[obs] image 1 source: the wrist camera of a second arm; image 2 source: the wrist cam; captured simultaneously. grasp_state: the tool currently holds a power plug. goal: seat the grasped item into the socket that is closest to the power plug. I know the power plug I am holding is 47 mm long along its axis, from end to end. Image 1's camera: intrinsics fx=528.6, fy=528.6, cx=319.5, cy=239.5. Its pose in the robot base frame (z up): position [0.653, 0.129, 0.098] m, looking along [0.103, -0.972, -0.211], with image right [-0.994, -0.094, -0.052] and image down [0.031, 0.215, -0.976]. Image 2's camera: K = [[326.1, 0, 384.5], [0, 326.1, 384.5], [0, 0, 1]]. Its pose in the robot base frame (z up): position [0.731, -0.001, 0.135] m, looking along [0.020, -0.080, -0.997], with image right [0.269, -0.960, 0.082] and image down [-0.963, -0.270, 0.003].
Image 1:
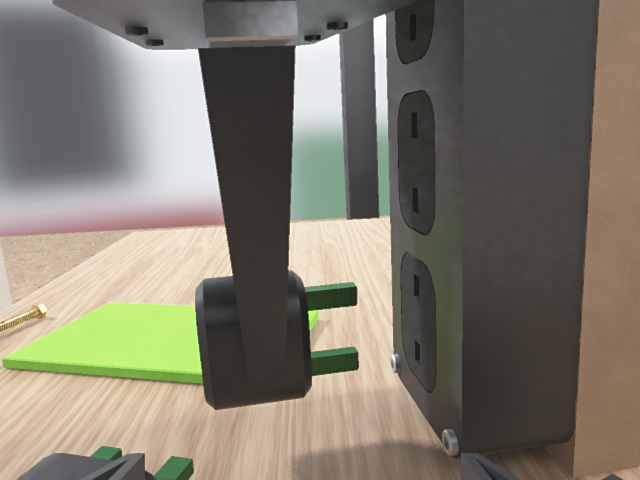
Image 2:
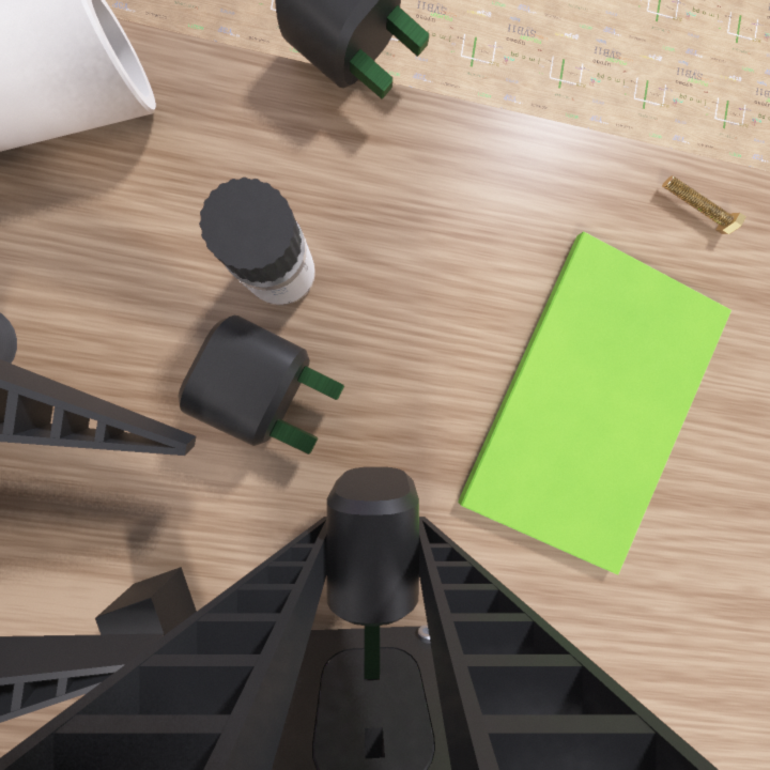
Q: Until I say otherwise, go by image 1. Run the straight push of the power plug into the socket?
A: Not yet. Twist the power plug 5° anticlockwise, as seen from its back end. Then slide it straight in.

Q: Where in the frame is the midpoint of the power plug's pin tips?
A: (356, 326)

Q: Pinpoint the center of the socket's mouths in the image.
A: (416, 320)

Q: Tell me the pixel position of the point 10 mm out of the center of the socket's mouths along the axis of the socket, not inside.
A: (386, 323)

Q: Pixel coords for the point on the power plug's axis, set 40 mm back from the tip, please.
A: (226, 342)

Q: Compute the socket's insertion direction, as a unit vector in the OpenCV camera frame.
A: [0.99, -0.08, 0.14]

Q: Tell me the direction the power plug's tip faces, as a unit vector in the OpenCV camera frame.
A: [0.98, -0.09, 0.16]

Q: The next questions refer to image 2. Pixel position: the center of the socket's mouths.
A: (372, 702)

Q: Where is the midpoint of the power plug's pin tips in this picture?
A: (373, 638)

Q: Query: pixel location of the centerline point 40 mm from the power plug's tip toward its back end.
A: (373, 505)

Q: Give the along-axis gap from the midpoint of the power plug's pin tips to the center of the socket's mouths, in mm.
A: 19 mm

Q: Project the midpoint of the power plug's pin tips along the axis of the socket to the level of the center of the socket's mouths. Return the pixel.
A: (372, 702)

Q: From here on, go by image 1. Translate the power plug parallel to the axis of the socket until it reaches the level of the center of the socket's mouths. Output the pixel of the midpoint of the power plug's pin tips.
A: (416, 319)

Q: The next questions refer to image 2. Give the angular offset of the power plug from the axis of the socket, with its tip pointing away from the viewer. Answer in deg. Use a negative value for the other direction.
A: 0
